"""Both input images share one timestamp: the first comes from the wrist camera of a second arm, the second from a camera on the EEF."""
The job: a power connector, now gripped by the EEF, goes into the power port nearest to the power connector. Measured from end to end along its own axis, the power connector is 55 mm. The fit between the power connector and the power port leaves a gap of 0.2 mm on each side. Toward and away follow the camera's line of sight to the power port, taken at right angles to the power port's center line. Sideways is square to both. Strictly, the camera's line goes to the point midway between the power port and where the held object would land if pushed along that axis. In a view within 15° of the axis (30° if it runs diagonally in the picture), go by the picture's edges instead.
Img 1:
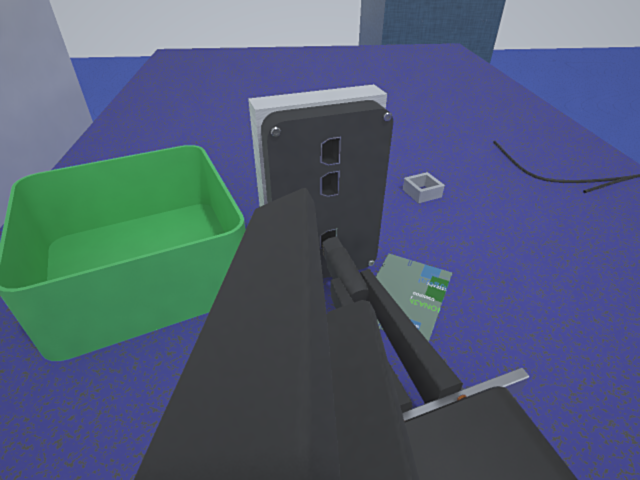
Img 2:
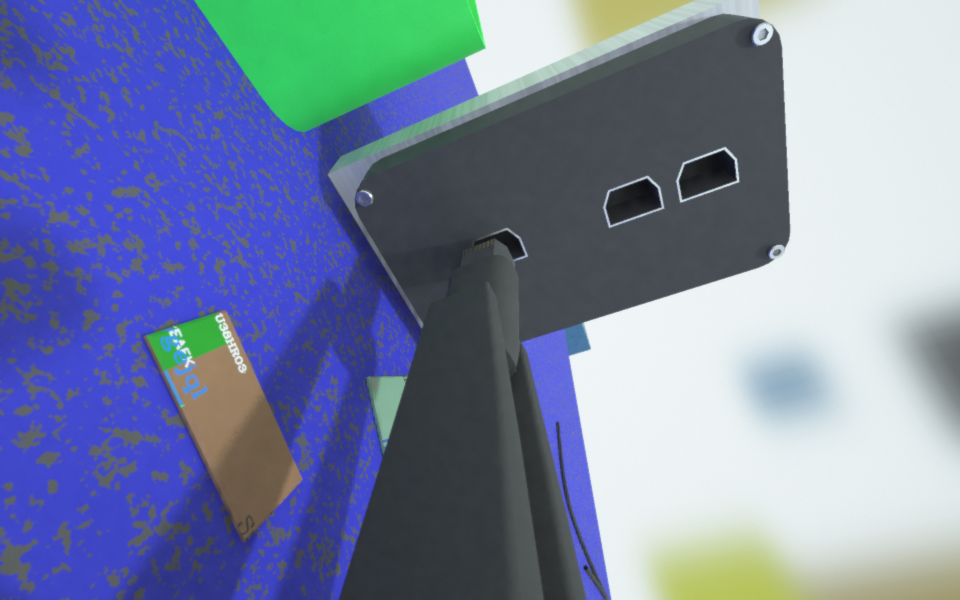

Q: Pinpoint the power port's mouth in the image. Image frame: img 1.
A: [328, 240]

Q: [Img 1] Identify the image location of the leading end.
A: [329, 246]

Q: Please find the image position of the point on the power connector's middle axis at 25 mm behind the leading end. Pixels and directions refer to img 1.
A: [342, 269]

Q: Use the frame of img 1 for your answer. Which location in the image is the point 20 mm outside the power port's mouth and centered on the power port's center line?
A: [338, 256]

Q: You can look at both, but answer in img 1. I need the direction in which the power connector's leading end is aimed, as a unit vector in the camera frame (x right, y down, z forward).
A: [-0.34, -0.64, 0.69]

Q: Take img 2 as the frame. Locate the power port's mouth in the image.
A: [496, 249]

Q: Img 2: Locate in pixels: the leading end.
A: [485, 257]

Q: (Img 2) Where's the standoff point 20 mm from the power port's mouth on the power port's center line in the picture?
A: [498, 280]

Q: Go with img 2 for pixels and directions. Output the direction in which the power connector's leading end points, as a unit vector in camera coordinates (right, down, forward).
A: [0.06, -0.60, 0.80]

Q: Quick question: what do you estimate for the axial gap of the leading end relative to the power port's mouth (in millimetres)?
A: 2

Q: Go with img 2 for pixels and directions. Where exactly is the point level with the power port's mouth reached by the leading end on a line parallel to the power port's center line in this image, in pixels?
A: [485, 254]

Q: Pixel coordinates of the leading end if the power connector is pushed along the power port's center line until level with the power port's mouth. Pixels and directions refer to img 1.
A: [328, 244]

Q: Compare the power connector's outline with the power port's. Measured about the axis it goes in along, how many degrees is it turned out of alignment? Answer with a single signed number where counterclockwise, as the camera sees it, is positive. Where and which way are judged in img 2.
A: +3 degrees

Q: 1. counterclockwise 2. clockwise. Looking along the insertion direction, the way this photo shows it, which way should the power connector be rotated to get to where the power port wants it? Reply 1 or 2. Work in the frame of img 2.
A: 2

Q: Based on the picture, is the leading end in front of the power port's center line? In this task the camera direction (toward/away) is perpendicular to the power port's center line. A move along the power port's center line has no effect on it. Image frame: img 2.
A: no

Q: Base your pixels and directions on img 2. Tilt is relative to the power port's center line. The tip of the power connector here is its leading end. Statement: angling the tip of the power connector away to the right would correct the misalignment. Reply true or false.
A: false

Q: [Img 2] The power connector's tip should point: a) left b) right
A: a
